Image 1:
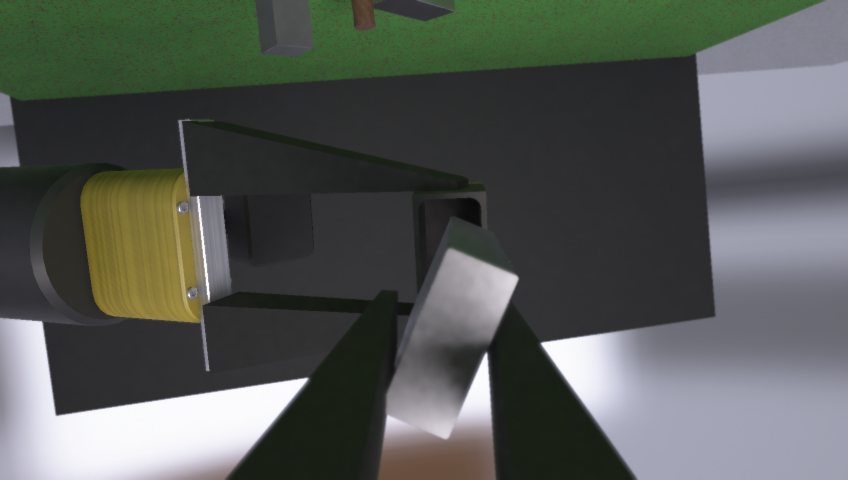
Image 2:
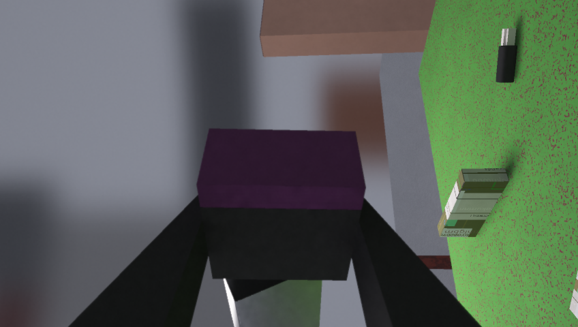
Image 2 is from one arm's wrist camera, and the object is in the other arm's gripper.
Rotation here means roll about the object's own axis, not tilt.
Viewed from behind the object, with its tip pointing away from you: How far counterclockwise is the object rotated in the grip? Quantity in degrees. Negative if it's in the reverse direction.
-21
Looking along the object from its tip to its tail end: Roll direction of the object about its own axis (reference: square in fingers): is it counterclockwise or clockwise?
counterclockwise
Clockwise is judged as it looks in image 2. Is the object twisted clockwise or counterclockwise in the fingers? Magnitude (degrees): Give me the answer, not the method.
counterclockwise, 21 degrees
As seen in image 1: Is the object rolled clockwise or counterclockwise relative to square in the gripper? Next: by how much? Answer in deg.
clockwise, 21 degrees
